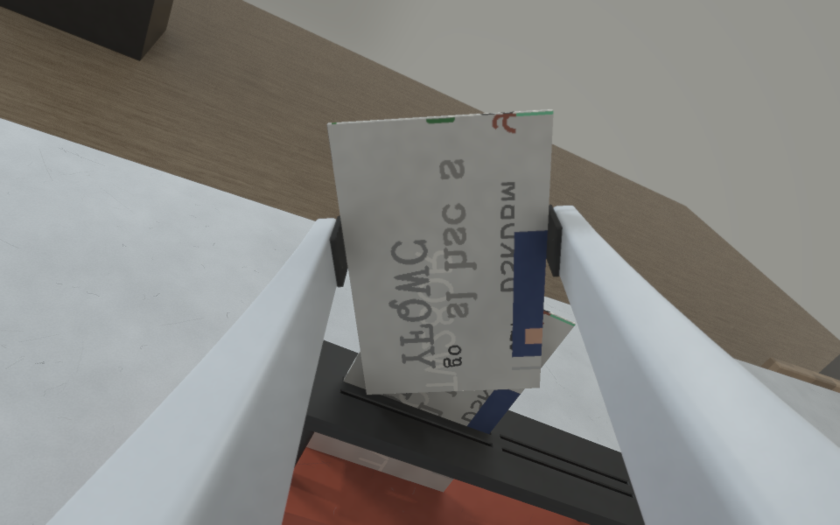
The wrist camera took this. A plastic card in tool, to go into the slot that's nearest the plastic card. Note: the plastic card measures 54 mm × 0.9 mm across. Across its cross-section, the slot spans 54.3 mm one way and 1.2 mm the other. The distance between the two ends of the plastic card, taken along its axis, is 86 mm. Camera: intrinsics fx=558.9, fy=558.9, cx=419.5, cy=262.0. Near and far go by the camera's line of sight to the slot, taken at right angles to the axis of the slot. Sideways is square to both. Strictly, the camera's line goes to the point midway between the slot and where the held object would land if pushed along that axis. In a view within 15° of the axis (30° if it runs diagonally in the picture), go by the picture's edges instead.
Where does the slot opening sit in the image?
[419, 419]
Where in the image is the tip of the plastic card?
[452, 390]
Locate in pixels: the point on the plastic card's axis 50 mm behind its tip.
[445, 249]
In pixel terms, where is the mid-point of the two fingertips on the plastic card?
[444, 233]
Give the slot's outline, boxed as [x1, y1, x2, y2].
[344, 390, 489, 445]
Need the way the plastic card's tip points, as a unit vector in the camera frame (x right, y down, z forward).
[0.07, 0.87, 0.49]
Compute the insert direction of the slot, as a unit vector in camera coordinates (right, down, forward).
[-0.45, 0.77, 0.45]
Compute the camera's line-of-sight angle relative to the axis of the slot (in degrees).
50 deg
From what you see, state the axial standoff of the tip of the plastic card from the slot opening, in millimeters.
15.5 mm
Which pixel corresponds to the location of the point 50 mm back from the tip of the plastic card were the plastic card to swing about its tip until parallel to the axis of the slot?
[539, 267]
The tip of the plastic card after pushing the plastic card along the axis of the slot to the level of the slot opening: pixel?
[430, 422]
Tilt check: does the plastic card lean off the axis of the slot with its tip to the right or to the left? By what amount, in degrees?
Right, 28 deg
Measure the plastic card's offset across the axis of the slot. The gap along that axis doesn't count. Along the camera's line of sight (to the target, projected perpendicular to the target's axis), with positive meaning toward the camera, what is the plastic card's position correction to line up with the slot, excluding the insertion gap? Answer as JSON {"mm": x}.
{"mm": 1.8}
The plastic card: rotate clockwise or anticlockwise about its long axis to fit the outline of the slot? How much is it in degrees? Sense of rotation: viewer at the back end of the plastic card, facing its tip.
Anticlockwise, 1 deg
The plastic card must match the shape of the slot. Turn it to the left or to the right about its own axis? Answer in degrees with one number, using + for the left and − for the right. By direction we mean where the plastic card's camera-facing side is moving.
-1
